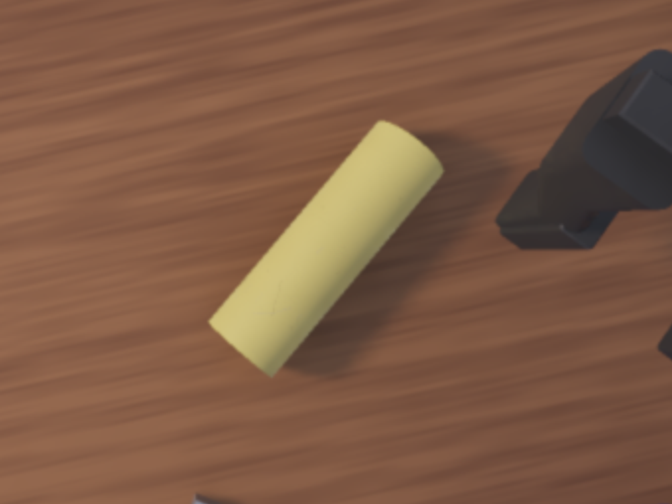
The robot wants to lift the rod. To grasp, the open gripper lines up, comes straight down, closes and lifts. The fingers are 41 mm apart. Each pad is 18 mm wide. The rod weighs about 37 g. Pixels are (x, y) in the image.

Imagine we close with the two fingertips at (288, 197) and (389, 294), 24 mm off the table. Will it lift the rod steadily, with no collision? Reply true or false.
false
